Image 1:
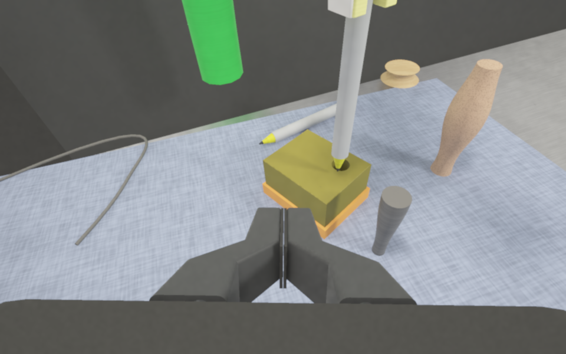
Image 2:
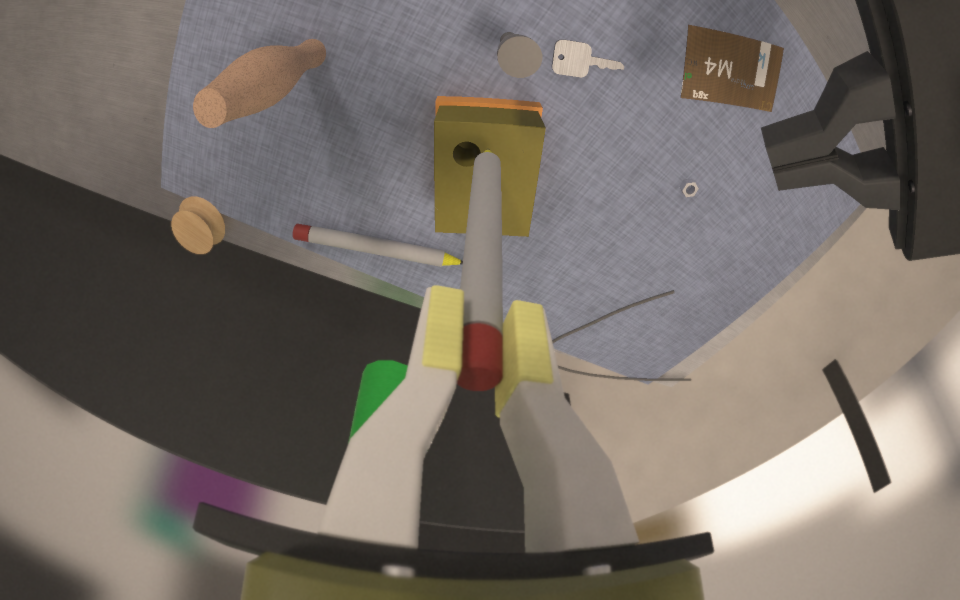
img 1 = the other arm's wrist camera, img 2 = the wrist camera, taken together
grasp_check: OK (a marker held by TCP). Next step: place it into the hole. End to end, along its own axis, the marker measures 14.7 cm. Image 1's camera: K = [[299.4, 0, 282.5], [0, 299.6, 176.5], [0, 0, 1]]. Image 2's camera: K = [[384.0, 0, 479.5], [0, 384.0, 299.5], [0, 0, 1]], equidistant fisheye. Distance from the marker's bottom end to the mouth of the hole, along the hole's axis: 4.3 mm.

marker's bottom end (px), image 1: (337, 171)
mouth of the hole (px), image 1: (340, 164)
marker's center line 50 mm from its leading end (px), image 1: (344, 121)
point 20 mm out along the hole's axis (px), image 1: (342, 147)
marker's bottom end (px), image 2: (488, 149)
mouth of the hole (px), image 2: (466, 154)
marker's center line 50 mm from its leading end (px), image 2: (486, 192)
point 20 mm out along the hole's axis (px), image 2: (465, 169)
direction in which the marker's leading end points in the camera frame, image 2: [0.04, -0.71, 0.70]
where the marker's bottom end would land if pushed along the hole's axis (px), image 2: (487, 146)
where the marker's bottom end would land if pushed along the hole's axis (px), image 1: (337, 174)
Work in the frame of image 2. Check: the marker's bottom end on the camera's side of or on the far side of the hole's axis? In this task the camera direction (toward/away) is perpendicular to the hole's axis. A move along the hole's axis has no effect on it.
camera's side
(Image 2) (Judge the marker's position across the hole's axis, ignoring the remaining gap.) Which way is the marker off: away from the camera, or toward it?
toward
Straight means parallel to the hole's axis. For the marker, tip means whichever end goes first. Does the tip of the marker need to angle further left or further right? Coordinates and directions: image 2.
Further left
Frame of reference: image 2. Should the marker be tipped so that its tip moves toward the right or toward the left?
Its tip should move toward the left.
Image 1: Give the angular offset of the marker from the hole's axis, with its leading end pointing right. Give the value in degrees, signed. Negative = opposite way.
-1
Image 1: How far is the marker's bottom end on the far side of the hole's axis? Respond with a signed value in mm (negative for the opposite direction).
-12.8
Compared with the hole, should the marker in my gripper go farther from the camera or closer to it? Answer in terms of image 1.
It should go farther from the camera.
